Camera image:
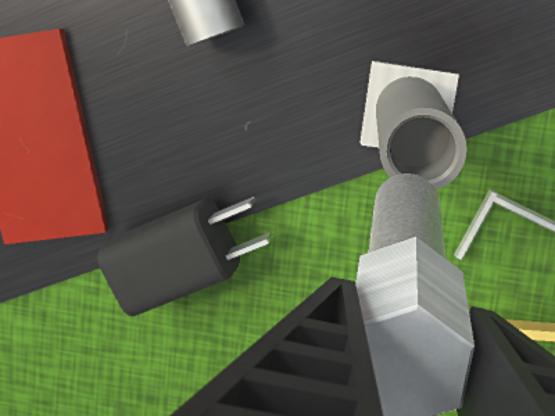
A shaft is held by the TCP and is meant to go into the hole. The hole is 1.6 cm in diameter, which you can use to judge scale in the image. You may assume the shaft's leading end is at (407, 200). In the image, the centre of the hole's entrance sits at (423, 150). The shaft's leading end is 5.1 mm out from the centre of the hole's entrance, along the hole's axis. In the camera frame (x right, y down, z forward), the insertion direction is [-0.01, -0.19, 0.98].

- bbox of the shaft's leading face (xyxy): [383, 178, 431, 223]
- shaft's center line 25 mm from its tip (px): (406, 249)
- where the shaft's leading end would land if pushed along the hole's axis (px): (405, 193)
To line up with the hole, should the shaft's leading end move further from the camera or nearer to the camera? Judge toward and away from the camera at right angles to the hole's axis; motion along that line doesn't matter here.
nearer
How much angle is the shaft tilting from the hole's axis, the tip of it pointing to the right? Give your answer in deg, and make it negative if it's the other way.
4
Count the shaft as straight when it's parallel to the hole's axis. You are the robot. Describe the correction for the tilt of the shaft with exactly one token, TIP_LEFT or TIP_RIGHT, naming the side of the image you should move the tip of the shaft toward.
TIP_LEFT
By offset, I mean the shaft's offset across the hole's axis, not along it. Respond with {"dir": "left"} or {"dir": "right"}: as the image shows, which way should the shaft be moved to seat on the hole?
{"dir": "right"}
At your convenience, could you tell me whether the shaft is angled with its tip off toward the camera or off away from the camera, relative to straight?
Toward
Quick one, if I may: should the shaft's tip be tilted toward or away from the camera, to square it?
Away
